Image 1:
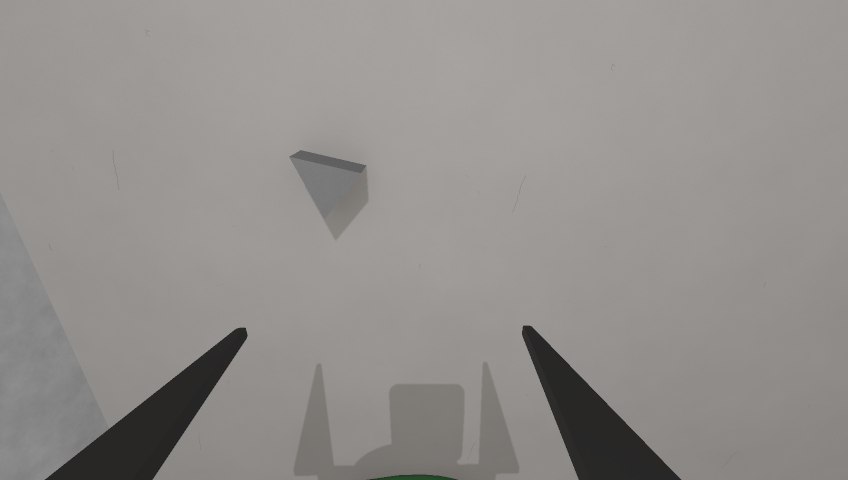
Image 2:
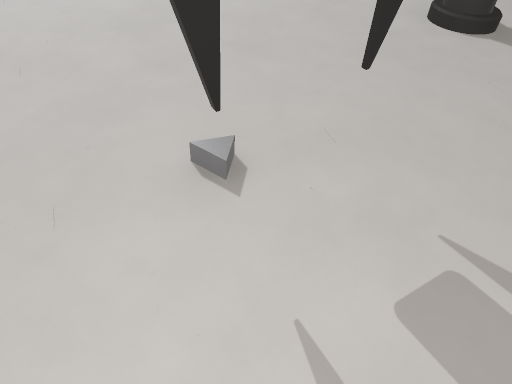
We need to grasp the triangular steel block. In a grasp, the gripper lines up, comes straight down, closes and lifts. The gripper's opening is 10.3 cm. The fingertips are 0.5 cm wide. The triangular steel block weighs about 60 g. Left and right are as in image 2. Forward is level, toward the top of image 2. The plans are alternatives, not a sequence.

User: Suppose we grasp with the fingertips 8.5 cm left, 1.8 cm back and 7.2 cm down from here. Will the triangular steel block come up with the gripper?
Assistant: No

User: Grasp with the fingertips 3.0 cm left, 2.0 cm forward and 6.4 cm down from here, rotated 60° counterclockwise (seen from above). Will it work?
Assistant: No

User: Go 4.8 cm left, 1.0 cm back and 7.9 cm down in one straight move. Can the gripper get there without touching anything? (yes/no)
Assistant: no
